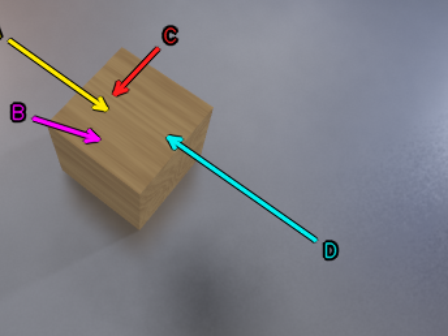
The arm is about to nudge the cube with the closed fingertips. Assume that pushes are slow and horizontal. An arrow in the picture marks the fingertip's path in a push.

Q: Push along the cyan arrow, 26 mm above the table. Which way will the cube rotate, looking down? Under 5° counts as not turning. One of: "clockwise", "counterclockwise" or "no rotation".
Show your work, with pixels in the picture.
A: The push goes from [315, 239] to [169, 137].
In the picture, it goes mostly left.
The center of mass is at [131, 141]. Projected to the push's height, it's at [130, 133].
The push's line passes above the center of mass.
Pushing left, above the center of mass, turns it counterclockwise.
Answer: counterclockwise
